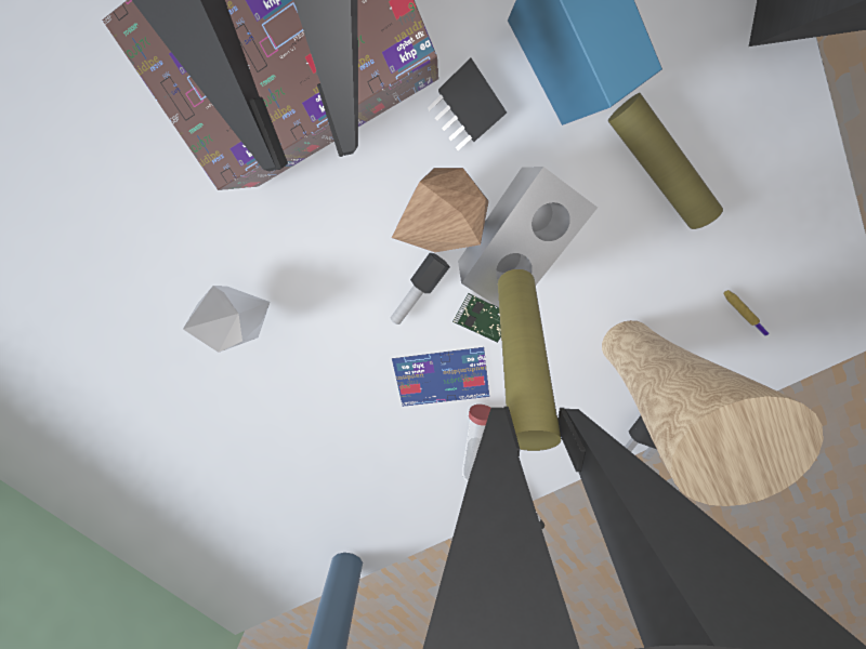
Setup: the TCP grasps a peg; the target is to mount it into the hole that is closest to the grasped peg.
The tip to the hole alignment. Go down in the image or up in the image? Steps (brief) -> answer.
Tip at (516, 282), hole at (514, 270)
Gap along the axis ≈ 9.8 mm
Pushed straight in, it lands at (513, 278)
Its miss has a component of 7.7 px down in the image
Scale that way ≈ 1.5 px/mm
Offset = 7.7 / 1.5 = 5.1 mm
=> Up
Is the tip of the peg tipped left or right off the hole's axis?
Right
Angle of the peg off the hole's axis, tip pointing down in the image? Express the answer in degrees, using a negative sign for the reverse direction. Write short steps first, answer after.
Tip at (516, 282)
50 mm back along its center line: (523, 346)
If it were straight, that would be at (534, 311)
The difference has a component of 39.1 px down in the image
At about 1.76 px/mm, that's 39.1 / 1.76 = 22.2 mm
Its tail end leans asin(22.2 / 50) = 26° that way, so its tip points up in the image
=> -26
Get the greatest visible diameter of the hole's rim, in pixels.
37 px
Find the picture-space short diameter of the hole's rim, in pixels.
34 px
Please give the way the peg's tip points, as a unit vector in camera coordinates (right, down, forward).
[0.07, -0.76, 0.65]
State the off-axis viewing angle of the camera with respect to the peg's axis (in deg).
44°
